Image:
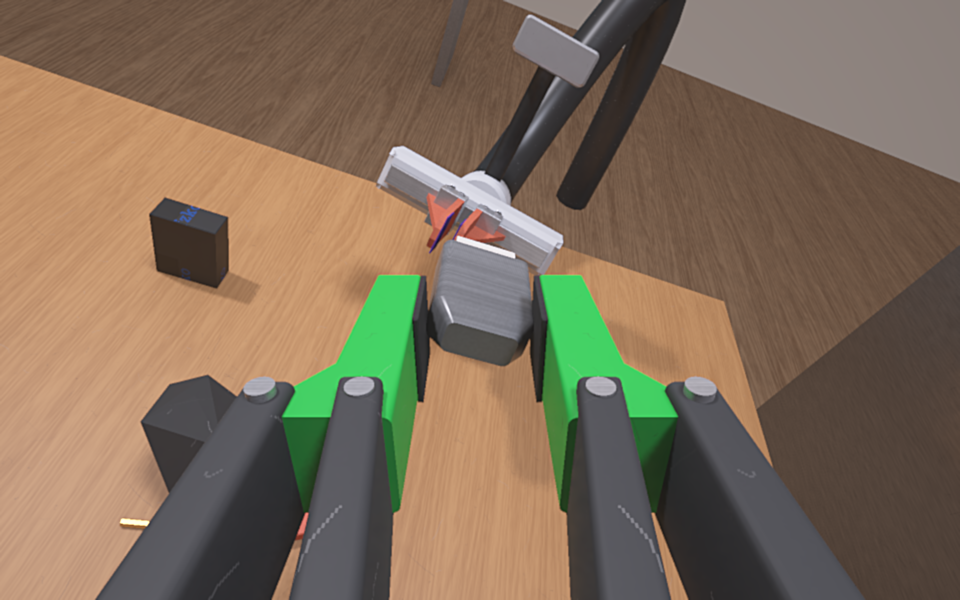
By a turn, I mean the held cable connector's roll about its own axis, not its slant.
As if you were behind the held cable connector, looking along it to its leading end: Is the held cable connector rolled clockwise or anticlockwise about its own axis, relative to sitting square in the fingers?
Clockwise
